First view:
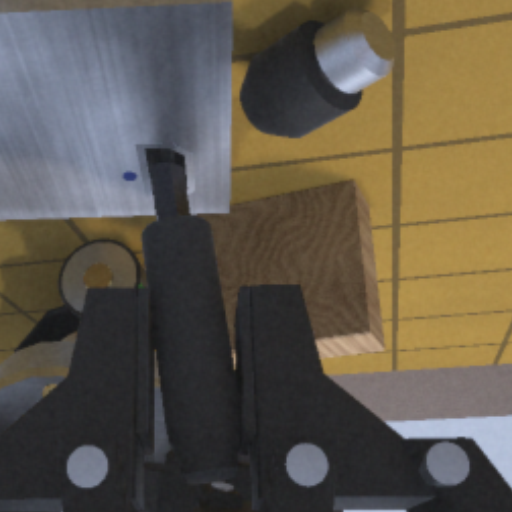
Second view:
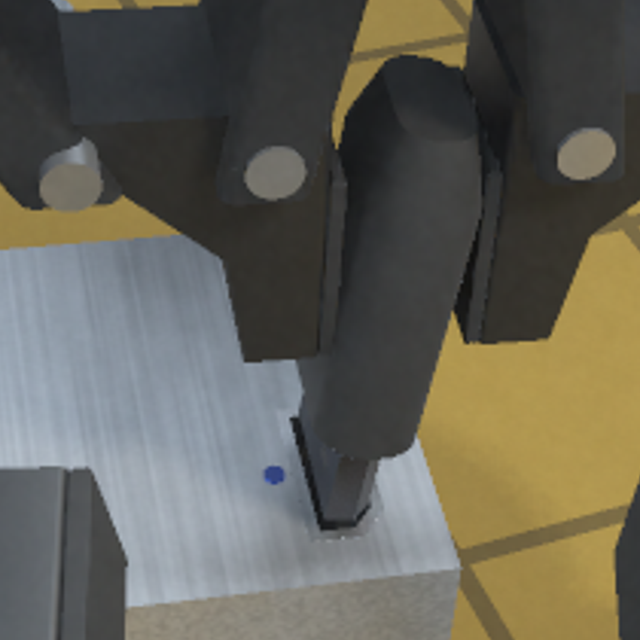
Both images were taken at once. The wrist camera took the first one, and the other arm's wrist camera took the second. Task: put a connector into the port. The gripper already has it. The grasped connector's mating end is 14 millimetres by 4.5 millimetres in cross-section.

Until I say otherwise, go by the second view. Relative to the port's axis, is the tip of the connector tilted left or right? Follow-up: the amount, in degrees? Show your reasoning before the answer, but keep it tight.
Tip at (334, 466)
30 mm back along its center line: (400, 206)
If it were straight, that would be at (356, 209)
The difference has a component of 44.1 px right
At about 12.27 px/mm, that's 44.1 / 12.27 = 3.6 mm
Its tail end leans asin(3.6 / 30) = 7° that way, so its tip points left
Answer: left, 7 deg

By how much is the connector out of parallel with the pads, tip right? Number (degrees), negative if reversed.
-7

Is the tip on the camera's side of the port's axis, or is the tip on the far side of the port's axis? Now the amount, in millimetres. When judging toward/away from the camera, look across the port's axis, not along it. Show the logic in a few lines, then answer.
The second view: tip at (334, 466), port at (331, 470)
The first view: tip at (167, 184), port at (167, 173)
Let g be the gap along the axis, d the offset away from the second view's camera, and s the offset to the right in the second view
s ≈ 0.2 mm
In the second view it looks 0.4 mm out along the axis: 0.7 g + 0.72 d = 0.4
In the first view it looks 1.5 mm out along the axis: 0.88 g - 0.46 d + 0.1 s = 1.5
Solving: g = 1.3 mm, d = -0.7 mm
Answer: camera's side, 0.7 mm

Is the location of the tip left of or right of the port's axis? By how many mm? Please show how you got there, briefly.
Tip at (334, 466), port at (331, 470)
Gap along the axis ≈ 1.3 mm
Pushed straight in, it lands at (333, 476)
Its miss has a component of 2.0 px right
Scale that way ≈ 10.83 px/mm
Offset = 2.0 / 10.83 = 0.2 mm
Answer: right, 0.2 mm
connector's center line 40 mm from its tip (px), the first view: (210, 469)
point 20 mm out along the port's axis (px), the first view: (168, 307)
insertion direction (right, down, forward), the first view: [0.00, -0.92, 0.39]
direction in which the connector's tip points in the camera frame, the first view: [-0.13, -0.91, 0.40]
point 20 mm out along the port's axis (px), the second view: (345, 307)
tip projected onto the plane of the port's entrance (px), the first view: (167, 176)

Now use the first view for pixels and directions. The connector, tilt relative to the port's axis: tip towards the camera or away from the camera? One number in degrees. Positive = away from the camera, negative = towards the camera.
1
